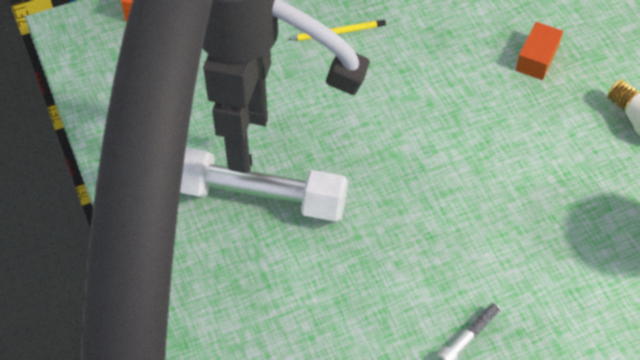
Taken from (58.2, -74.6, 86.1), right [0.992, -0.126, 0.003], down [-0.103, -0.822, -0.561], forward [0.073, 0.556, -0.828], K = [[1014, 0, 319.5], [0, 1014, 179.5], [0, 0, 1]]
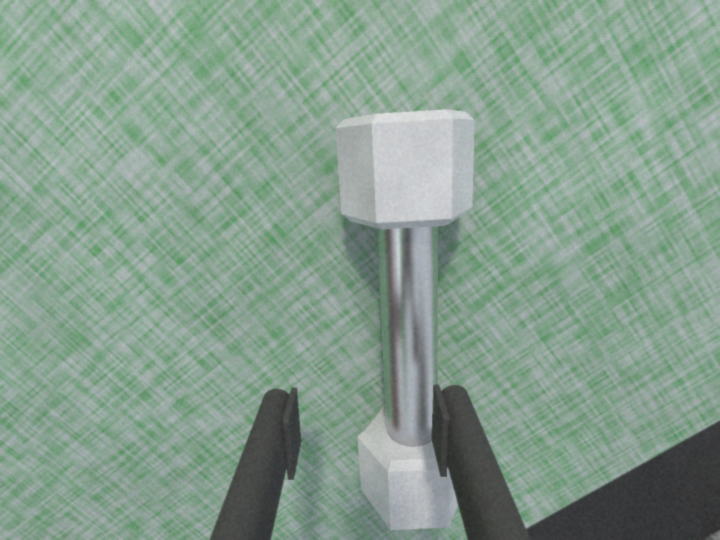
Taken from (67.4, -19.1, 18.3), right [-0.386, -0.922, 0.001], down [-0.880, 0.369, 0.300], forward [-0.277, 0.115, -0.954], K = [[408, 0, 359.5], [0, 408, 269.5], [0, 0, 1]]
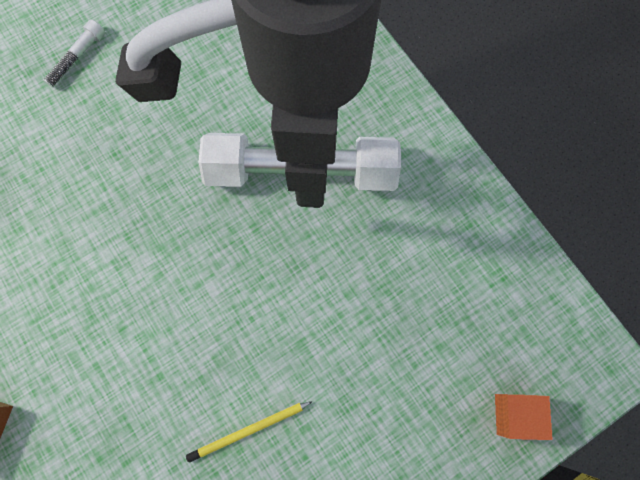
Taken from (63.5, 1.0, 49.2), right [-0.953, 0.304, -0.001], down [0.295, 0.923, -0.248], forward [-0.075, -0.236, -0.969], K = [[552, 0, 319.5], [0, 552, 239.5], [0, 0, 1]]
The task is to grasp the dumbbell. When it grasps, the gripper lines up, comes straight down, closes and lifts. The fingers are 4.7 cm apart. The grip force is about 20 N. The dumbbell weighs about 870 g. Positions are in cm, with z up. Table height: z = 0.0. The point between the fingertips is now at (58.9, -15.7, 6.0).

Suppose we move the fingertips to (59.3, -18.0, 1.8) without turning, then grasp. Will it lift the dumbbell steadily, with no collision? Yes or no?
Yes
